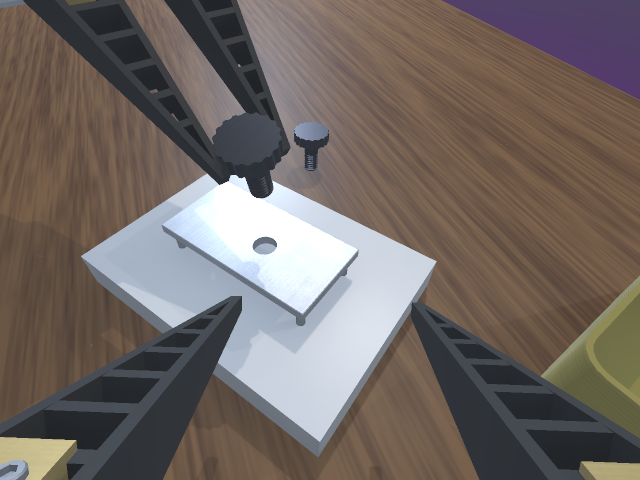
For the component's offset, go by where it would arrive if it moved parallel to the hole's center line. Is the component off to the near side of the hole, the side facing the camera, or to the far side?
far
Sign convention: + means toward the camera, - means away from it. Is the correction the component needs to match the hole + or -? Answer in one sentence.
The correction is +.
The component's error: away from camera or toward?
Away from the camera.
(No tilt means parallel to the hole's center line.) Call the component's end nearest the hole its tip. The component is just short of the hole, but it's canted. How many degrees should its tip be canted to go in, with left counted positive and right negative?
+6°
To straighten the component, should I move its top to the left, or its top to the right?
Top to the right
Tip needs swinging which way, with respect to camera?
Toward the camera.
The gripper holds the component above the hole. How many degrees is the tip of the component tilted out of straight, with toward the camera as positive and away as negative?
-14°
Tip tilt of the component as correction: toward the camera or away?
As correction, the tip should be tilted 14° toward the camera.
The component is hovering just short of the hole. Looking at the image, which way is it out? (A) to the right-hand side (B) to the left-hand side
A
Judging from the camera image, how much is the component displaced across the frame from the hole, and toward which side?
1.6 mm toward the right
